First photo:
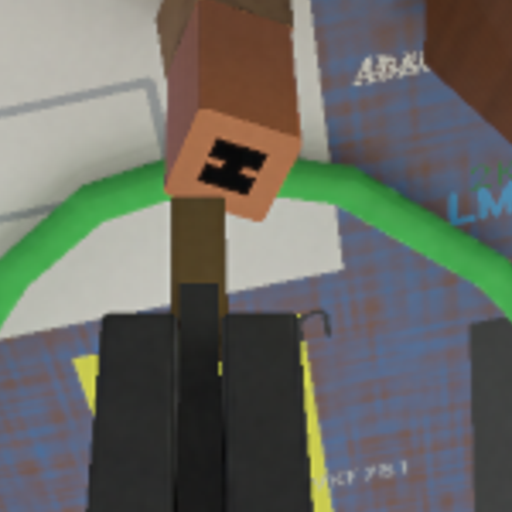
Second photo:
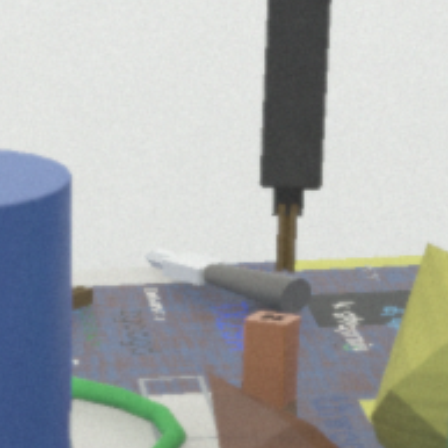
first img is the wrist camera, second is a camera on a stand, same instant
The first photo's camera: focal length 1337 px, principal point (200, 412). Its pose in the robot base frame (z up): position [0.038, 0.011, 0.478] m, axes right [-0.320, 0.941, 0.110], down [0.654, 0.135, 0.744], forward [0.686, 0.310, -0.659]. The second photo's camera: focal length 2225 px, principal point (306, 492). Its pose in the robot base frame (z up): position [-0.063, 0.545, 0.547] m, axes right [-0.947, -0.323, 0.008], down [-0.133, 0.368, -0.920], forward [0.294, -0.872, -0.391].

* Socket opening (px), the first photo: (232, 167)
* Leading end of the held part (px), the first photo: (198, 217)
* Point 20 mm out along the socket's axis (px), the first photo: (236, 300)
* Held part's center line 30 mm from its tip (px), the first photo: (200, 458)
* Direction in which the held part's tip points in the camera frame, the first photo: [-0.01, -0.72, 0.69]
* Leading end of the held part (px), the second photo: (285, 270)
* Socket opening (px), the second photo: (272, 317)
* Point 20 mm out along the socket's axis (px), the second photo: (276, 237)
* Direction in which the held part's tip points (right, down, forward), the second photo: [-0.05, 0.96, 0.29]
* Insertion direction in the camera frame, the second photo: [-0.05, 0.96, 0.29]
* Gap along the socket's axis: 1.13 cm
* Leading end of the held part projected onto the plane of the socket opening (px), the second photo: (283, 315)
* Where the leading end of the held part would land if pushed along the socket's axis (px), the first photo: (198, 146)

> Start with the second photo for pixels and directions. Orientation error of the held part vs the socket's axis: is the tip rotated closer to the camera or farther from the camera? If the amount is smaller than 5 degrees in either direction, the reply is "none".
none

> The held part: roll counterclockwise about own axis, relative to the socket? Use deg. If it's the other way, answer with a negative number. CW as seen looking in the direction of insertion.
21

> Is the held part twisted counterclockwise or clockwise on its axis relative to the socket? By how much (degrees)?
Counterclockwise, 21 degrees

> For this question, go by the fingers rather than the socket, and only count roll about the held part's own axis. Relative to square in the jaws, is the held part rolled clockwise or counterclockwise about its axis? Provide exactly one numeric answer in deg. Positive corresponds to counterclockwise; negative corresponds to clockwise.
0

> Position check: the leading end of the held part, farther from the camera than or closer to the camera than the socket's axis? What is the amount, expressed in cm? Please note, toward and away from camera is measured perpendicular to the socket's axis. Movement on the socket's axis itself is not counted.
Farther, 0.34 cm

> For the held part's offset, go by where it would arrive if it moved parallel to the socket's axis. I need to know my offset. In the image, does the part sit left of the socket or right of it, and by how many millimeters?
Right of it, 2.6 mm

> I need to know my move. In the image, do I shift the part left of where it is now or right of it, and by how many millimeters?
Left of it, 2.6 mm

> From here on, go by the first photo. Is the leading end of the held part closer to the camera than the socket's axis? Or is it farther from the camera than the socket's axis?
Closer
